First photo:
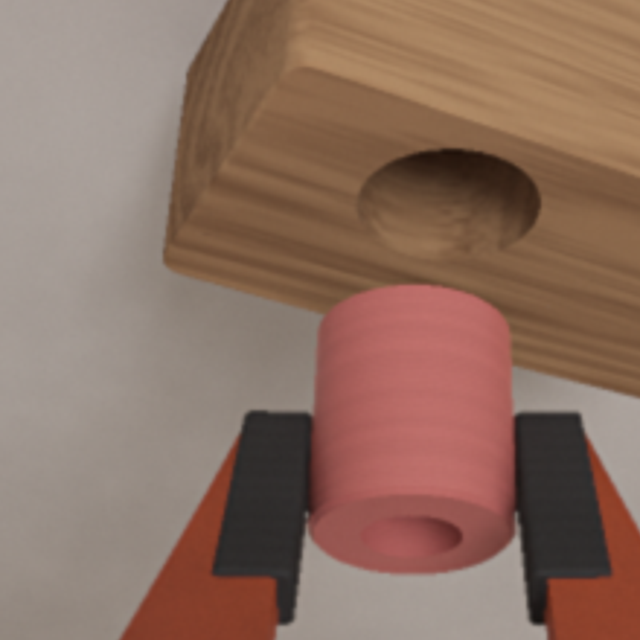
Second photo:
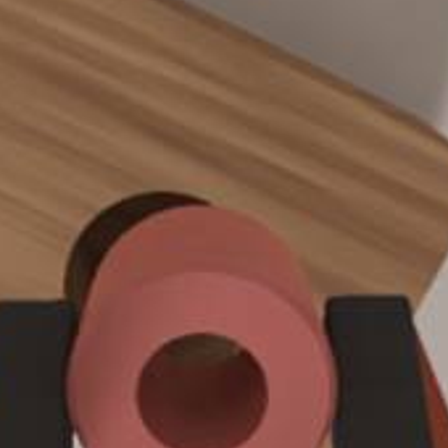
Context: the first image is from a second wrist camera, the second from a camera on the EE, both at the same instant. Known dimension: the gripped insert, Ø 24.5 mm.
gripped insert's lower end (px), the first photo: [413, 339]
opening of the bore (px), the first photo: [448, 207]
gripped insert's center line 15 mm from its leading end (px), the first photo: [412, 443]
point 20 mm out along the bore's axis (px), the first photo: [450, 334]
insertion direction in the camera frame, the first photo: [0.03, -0.76, 0.65]
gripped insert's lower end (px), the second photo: [200, 314]
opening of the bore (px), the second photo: [162, 288]
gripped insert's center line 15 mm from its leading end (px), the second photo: [201, 354]
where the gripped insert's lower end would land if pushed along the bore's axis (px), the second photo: [199, 273]
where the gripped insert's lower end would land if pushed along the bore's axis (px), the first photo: [413, 216]
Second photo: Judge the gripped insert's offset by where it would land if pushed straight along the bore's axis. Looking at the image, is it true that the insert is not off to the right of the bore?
No
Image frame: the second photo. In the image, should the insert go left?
Yes
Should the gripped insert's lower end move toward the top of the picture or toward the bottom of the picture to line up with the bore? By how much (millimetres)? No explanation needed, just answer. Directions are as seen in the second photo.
2 mm down
